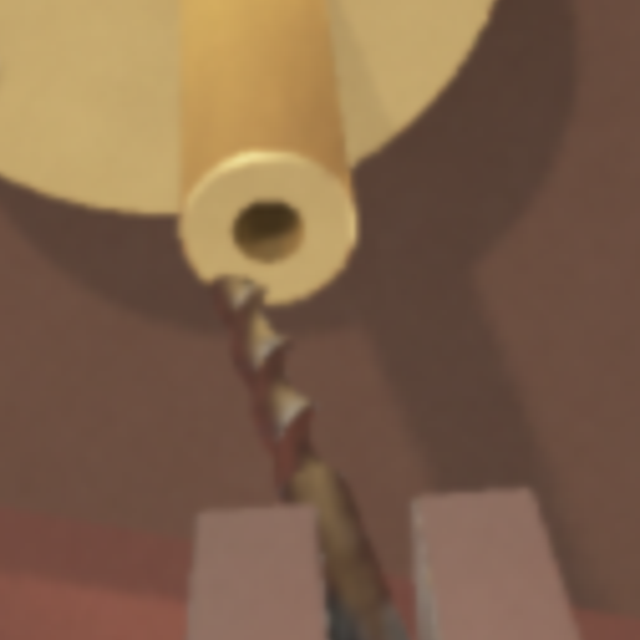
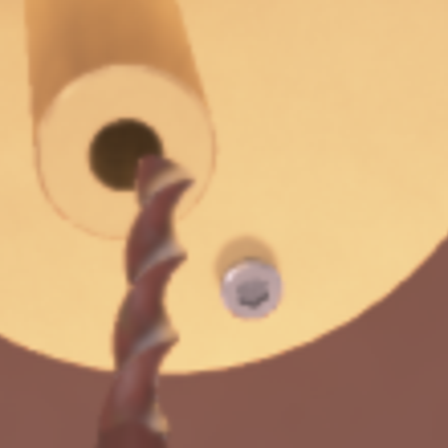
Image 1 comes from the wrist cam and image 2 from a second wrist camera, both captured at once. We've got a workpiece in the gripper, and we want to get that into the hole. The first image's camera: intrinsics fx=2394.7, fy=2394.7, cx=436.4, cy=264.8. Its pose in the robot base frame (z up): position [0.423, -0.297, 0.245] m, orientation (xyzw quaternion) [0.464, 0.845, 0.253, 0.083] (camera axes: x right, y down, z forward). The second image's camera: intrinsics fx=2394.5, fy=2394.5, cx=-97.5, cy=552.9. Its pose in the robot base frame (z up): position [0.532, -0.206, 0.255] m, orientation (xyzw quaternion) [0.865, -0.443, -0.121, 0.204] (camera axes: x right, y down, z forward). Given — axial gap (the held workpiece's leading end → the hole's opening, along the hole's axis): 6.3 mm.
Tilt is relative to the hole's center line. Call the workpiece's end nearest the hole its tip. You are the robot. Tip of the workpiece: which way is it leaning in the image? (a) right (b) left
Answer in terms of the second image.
a

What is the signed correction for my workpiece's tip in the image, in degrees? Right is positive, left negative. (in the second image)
-9°

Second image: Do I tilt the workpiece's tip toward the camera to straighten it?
No.

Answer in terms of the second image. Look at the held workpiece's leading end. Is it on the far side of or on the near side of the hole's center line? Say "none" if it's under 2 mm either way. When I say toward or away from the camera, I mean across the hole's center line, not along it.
none
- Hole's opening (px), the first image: [268, 231]
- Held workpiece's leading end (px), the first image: [238, 287]
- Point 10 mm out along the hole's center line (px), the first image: [273, 301]
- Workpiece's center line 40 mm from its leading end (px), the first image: [330, 538]
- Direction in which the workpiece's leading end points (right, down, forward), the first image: [-0.21, -0.35, 0.91]
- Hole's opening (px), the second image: [125, 155]
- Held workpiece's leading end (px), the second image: [166, 171]
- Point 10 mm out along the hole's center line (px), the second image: [133, 201]
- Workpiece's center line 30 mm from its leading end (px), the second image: [137, 406]
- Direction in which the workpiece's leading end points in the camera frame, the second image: [0.15, -0.59, 0.79]
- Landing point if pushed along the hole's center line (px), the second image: [160, 143]
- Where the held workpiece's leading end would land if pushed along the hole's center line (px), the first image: [236, 244]

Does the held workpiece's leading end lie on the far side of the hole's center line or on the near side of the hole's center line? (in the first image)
Far side
